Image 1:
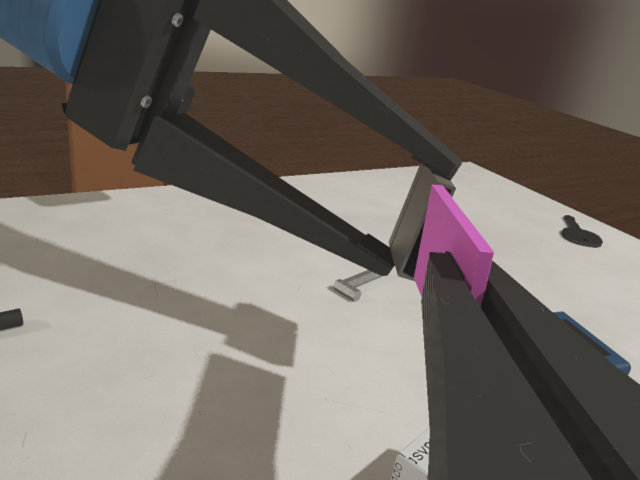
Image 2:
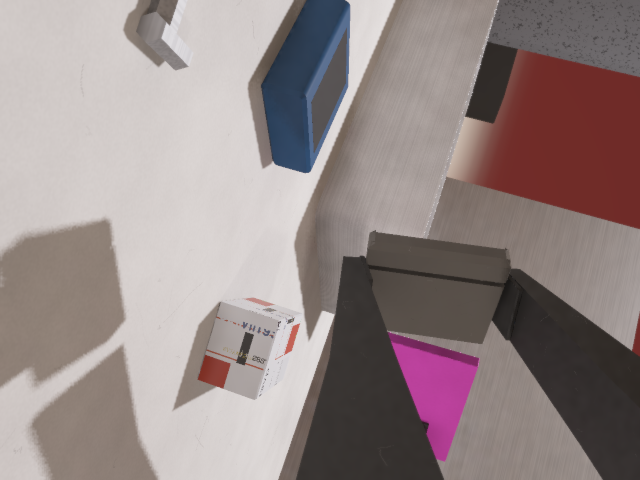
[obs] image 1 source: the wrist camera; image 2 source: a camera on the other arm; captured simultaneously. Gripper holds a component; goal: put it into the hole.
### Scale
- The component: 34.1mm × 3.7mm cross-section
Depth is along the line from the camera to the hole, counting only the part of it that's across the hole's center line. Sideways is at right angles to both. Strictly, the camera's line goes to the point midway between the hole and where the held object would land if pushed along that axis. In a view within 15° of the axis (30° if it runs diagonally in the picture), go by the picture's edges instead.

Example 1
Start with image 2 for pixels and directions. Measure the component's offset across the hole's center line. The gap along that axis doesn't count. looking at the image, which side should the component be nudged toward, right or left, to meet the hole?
left
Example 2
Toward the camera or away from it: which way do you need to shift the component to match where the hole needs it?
Away
